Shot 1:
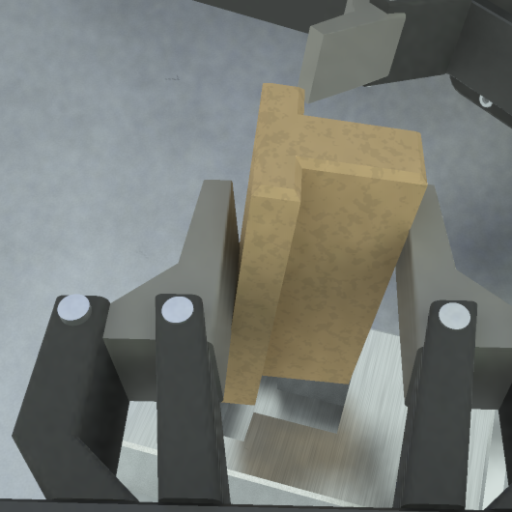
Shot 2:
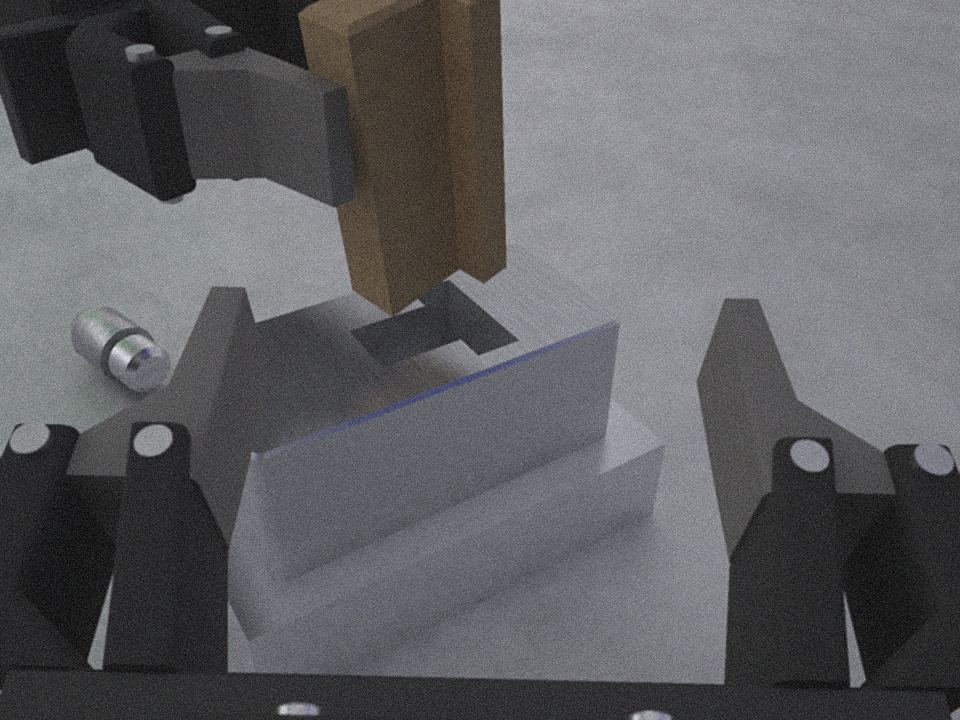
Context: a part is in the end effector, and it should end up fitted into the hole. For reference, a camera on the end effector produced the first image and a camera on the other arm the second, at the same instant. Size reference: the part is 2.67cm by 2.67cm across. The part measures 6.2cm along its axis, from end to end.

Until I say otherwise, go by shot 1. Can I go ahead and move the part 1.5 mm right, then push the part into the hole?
No. That move goes the wrong way. Tilt the part's upper end 9.9° left and 4.0° towards the camera, pivoting on its lower end. Twist it 13.9° clockwise, as seen from its upper end. Shift the part 1.5 mm left. Then guide it straight in.
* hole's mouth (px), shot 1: x=282, y=385
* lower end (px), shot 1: x=286, y=356
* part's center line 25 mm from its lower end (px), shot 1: x=305, y=286
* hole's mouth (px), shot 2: x=425, y=327
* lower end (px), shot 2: x=419, y=275
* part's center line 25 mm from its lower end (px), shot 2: x=407, y=178
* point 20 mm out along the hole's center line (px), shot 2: x=423, y=250
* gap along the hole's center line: 14.4 mm
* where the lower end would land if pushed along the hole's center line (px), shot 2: x=421, y=330
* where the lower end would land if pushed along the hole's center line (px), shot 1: x=288, y=385
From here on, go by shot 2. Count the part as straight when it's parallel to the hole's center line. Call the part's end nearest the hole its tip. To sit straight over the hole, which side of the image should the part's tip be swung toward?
Left
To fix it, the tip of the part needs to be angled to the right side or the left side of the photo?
It needs to be angled to the left side.
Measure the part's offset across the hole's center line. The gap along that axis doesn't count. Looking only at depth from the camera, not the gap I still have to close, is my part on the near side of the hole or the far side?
It's on the near side.
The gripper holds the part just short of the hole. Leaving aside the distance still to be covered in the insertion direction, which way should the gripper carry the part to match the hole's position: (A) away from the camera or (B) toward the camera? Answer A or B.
A
